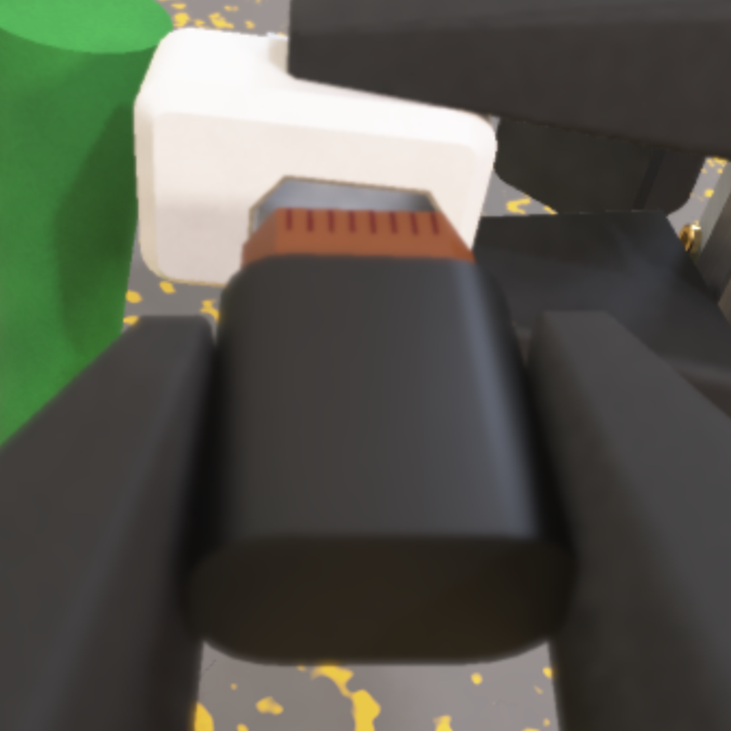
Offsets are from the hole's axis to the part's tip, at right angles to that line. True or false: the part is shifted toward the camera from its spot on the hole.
True

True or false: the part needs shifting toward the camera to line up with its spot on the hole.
False

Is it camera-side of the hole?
Yes.

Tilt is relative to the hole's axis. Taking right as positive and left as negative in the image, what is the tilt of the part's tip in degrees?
-2.1°

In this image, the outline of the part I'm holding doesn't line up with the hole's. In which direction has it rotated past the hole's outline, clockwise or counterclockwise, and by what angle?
Counterclockwise, 3.5°.
